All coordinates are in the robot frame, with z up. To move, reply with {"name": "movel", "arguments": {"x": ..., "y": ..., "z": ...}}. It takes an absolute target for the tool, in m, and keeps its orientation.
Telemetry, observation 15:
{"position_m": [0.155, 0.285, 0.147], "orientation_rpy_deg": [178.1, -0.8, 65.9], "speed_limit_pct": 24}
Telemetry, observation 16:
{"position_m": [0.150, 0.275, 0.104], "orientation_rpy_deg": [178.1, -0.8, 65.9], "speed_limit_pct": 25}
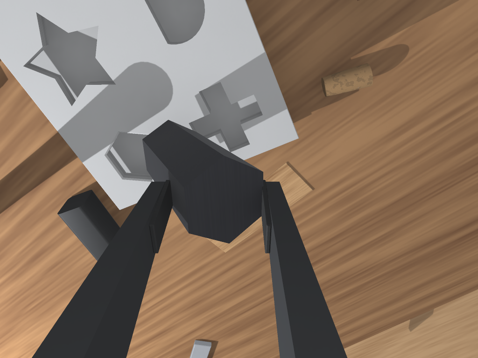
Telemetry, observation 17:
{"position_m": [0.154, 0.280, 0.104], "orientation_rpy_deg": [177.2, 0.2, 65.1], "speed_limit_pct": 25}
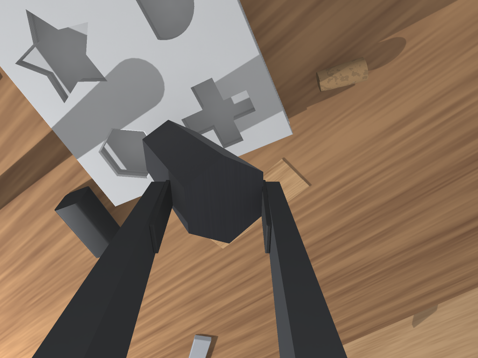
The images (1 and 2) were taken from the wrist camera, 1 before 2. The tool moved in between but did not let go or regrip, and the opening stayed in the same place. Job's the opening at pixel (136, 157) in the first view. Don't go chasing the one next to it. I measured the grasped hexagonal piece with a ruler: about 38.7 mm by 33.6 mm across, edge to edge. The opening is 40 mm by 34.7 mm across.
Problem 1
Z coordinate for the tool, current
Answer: 0.104 m
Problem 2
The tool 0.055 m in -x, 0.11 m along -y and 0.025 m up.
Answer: {"name": "movel", "arguments": {"x": 0.099, "y": 0.170, "z": 0.129}}
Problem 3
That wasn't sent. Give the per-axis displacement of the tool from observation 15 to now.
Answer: [-0.001, -0.005, -0.043]
